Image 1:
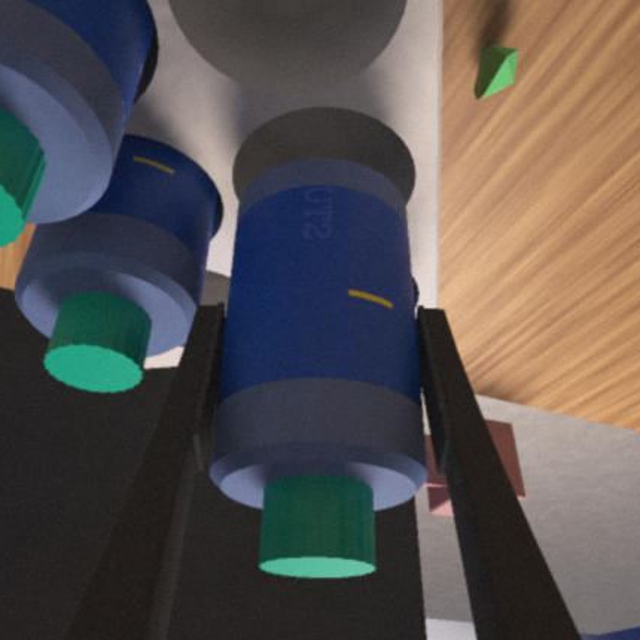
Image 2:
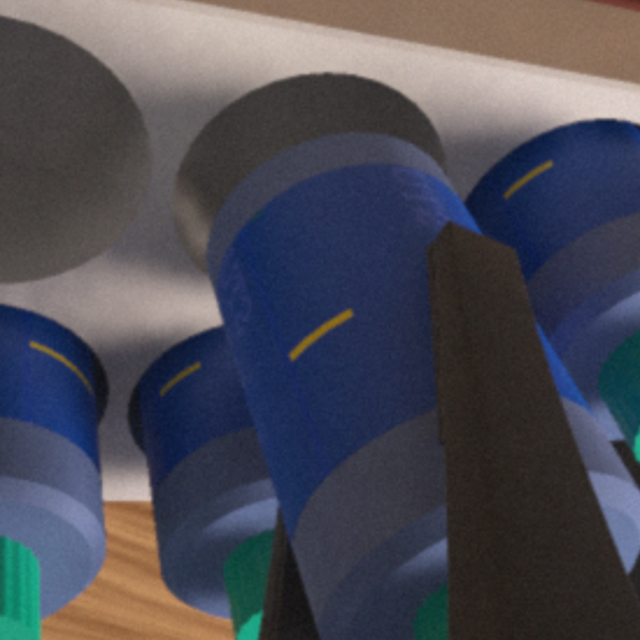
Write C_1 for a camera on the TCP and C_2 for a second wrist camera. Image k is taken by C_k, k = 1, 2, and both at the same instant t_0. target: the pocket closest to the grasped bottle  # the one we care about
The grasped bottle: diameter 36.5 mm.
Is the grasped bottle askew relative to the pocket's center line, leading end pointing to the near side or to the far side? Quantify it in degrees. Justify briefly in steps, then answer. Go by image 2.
If it were straight, the grasped bottle would be seen about 40° from end-on
It's seen about 43° from end-on
Its back end leans 43 - 40 = 3° to the far side, so its leading end points to the near side
=> near side, 3°

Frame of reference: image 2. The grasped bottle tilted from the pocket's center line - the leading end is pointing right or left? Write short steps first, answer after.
Leading end at (330, 233)
30 mm back along its center line: (398, 385)
If it were straight, that would be at (385, 382)
The difference has a component of 11.9 px right
At about 8.17 px/mm, that's 11.9 / 8.17 = 1.5 mm
Its back end leans asin(1.5 / 30) = 3° that way, so its leading end points left
=> left
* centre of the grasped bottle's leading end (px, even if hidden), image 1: (322, 211)
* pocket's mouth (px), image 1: (323, 183)
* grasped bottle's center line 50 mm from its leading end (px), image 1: (319, 430)
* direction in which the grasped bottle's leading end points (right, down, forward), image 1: [0.02, -0.84, 0.54]
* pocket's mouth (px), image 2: (313, 199)
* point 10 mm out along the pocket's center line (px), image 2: (328, 240)
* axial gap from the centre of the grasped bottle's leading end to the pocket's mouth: 7.8 mm
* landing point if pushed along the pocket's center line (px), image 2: (318, 202)
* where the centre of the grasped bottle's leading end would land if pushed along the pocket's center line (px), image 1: (322, 186)
